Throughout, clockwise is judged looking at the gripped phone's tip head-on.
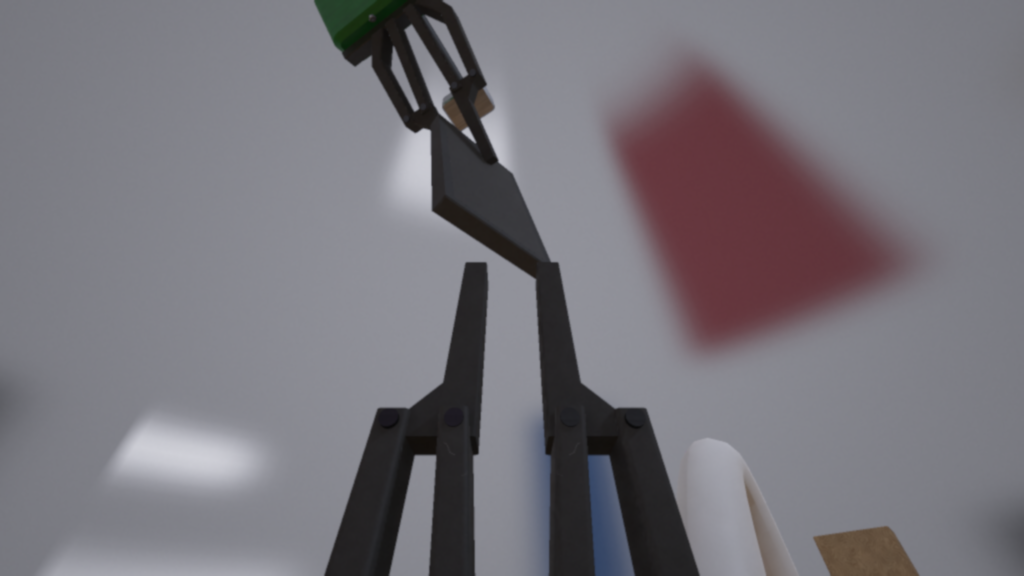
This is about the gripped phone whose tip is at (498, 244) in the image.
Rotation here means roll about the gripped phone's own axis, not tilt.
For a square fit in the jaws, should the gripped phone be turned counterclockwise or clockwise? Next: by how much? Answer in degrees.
17.7 degrees clockwise
